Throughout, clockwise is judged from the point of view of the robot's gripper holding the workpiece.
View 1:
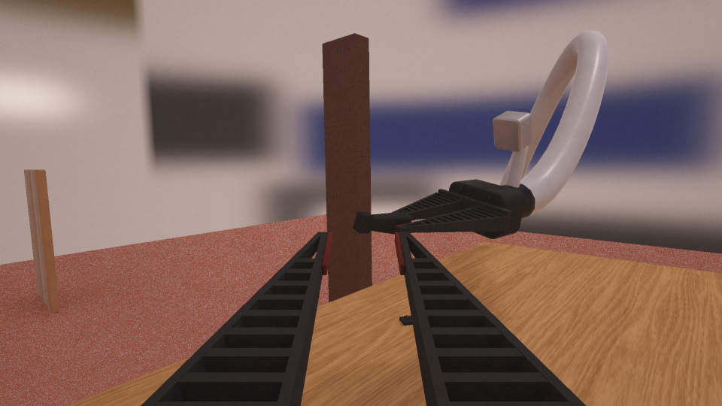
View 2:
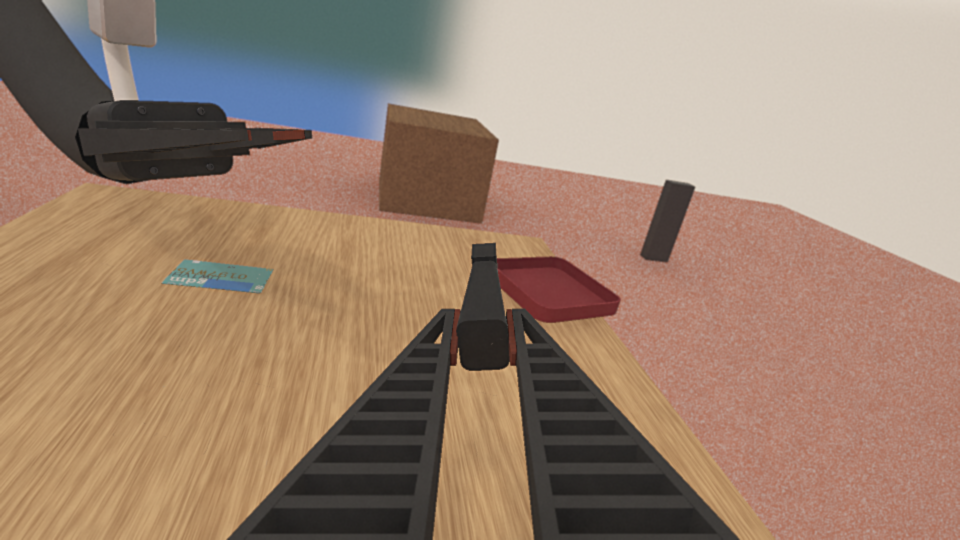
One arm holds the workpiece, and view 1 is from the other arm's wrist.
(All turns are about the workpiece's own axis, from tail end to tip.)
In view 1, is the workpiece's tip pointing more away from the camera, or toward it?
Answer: toward
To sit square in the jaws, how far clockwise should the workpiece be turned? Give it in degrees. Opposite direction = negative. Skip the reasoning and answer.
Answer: 4
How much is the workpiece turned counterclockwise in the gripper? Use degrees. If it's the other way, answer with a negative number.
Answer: 4
